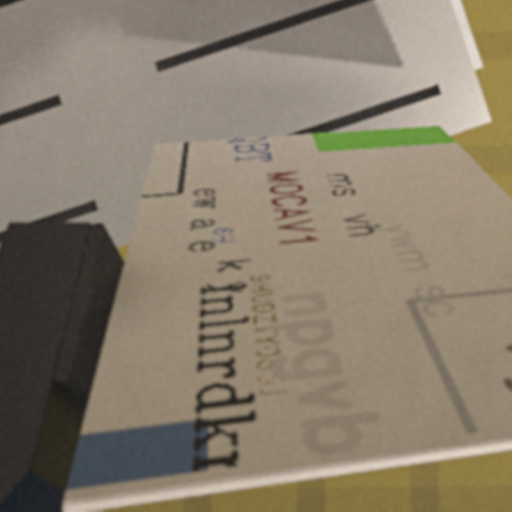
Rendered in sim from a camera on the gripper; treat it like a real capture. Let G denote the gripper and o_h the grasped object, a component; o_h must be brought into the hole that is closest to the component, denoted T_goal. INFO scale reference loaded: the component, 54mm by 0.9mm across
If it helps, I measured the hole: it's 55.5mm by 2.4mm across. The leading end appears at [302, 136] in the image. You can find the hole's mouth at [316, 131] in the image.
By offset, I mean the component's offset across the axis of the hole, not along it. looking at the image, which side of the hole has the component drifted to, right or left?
left
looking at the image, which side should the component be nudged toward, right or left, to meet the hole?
right
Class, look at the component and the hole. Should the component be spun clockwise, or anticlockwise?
anticlockwise
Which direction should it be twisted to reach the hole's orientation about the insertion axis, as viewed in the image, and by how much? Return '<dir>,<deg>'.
counterclockwise,19
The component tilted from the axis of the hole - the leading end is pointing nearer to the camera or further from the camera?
further
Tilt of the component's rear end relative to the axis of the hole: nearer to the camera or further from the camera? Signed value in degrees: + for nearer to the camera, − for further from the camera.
8
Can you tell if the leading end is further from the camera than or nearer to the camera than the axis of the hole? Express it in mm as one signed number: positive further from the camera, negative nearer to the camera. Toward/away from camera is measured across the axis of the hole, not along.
-5.6
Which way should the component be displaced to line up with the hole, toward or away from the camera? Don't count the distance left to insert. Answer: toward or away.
away
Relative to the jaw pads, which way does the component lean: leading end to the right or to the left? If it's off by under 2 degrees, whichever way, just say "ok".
left
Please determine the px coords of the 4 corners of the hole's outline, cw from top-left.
[190, 167], [438, 83], [441, 94], [194, 178]
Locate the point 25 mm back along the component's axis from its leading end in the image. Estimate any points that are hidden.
[319, 184]
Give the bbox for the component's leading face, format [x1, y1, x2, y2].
[163, 125, 432, 148]
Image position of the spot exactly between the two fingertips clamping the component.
[359, 257]
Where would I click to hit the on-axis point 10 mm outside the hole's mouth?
[313, 151]
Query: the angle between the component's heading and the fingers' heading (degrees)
48
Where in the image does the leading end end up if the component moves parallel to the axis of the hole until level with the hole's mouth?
[308, 103]
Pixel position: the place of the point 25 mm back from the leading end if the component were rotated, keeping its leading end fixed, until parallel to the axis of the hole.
[290, 202]
